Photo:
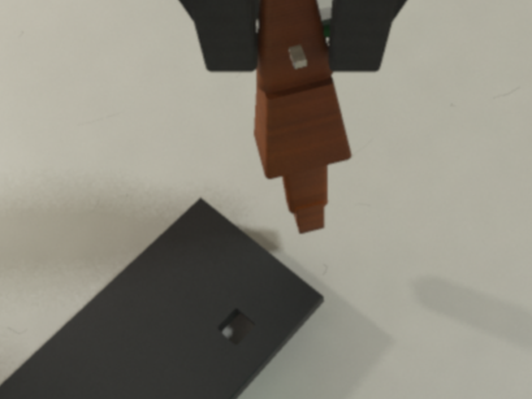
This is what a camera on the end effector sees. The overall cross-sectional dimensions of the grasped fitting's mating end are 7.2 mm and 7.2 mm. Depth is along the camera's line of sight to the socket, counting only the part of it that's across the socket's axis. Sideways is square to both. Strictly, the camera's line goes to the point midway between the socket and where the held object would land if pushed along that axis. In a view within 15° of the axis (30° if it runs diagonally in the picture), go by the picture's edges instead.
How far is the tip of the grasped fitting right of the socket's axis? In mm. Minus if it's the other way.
28.7
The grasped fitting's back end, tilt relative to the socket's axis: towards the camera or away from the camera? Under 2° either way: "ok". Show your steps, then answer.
Tip at (309, 220)
50 mm back along its center line: (294, 68)
If it were straight, that would be at (287, 73)
The difference has a component of 2.8 px away from the camera
At about 4.54 px/mm, that's 2.8 / 4.54 = 0.6 mm
Its back end leans asin(0.6 / 50) = 1° that way, so its tip points towards the camera
So: ok
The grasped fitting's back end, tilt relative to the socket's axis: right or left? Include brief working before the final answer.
Tip at (309, 220)
50 mm back along its center line: (294, 68)
If it were straight, that would be at (287, 73)
The difference has a component of 8.2 px right
At about 6.0 px/mm, that's 8.2 / 6.0 = 1.4 mm
Its back end leans asin(1.4 / 50) = 2° that way, so its tip points left
So: right
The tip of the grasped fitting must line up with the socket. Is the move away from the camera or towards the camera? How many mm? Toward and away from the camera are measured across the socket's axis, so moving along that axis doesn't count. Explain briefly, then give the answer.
Tip at (309, 220), socket at (236, 326)
Gap along the axis ≈ 5.8 mm
Pushed straight in, it lands at (310, 230)
Its miss has a component of 61.5 px away from the camera
Scale that way ≈ 3.34 px/mm
Offset = 61.5 / 3.34 = 18.4 mm
So: 18.4 mm towards
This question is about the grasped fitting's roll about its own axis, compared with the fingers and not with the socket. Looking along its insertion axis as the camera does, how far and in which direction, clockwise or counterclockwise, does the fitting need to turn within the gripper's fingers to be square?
It needs to turn 14° clockwise in the fingers.
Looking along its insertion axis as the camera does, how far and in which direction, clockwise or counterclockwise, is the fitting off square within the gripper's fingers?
It's 14° counterclockwise off square in the fingers.
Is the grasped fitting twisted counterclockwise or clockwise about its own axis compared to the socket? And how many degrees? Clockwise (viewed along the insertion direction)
34° clockwise
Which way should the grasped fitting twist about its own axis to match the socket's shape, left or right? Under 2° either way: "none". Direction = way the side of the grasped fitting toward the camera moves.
right
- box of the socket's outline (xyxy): [216, 307, 255, 346]
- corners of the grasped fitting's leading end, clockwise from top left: (293, 213), (318, 206), (325, 228), (299, 235)
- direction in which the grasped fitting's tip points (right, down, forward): [0.08, 0.41, 0.91]
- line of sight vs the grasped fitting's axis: 30°
